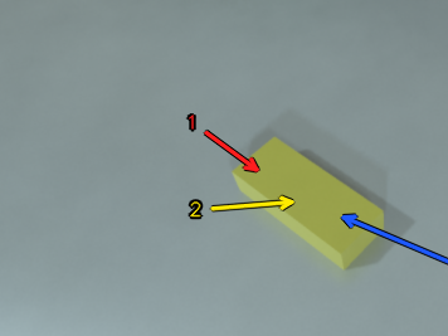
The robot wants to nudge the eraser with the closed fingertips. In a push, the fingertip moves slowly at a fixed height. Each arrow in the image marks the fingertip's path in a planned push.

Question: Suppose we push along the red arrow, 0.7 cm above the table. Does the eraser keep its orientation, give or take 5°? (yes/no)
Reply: yes
